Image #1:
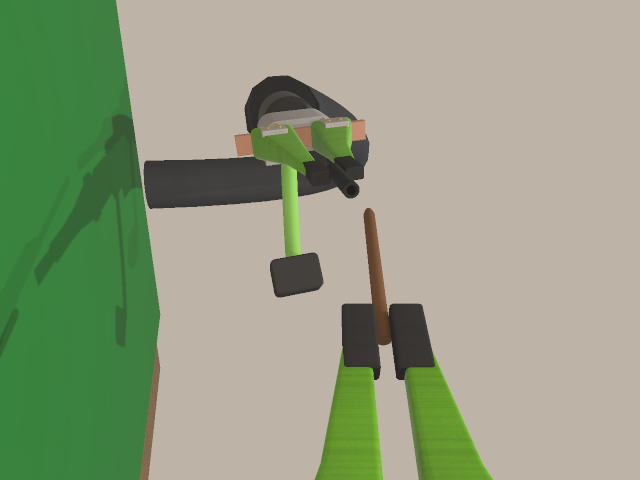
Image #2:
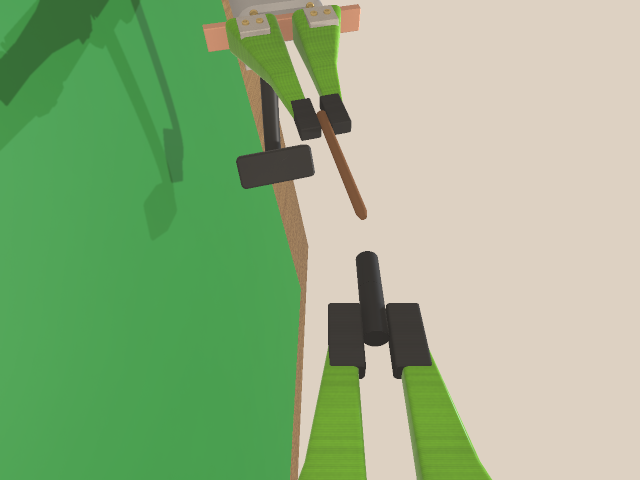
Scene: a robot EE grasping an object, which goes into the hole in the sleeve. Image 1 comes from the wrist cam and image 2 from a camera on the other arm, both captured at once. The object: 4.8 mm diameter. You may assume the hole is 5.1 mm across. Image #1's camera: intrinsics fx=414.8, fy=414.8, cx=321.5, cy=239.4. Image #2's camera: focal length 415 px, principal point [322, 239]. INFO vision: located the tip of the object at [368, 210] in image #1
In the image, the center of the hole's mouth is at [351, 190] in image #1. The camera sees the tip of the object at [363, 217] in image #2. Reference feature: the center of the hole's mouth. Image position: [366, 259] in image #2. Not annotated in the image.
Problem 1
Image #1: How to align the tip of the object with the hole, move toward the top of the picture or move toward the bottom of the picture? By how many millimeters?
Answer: Up, 1.3 mm
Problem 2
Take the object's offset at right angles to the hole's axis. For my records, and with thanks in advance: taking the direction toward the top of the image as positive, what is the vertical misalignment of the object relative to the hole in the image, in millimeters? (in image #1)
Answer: -1.3 mm
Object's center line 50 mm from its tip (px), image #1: [379, 300]
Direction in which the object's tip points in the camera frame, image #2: [0.26, 0.80, -0.55]
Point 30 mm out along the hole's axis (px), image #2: [361, 209]
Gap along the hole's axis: 22.7 mm
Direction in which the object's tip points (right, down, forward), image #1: [0.01, -0.66, 0.75]
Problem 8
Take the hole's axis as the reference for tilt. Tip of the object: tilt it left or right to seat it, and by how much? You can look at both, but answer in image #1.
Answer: Left by 14°
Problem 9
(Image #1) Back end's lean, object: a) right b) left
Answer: b
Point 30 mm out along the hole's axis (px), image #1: [373, 214]
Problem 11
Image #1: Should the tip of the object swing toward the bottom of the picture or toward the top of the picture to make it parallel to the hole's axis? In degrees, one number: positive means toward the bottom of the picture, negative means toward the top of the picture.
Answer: 15
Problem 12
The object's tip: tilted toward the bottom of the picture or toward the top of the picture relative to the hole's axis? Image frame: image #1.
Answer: Up
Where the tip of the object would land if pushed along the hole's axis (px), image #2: [368, 256]
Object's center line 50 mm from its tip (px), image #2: [329, 135]
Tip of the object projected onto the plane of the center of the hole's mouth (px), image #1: [352, 193]
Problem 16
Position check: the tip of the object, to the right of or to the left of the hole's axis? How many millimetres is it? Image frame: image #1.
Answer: Right, 0.5 mm
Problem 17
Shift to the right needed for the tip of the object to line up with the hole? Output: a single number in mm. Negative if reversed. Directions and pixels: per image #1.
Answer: -0.5
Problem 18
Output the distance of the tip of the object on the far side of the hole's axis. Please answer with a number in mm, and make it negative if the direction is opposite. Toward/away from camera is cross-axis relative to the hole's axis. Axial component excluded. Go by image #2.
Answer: -1.3
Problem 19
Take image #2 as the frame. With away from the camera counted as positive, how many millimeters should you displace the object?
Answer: 1.3 mm
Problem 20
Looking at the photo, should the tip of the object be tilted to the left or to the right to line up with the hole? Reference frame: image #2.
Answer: To the left.
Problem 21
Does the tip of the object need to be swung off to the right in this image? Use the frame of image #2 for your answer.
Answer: No.
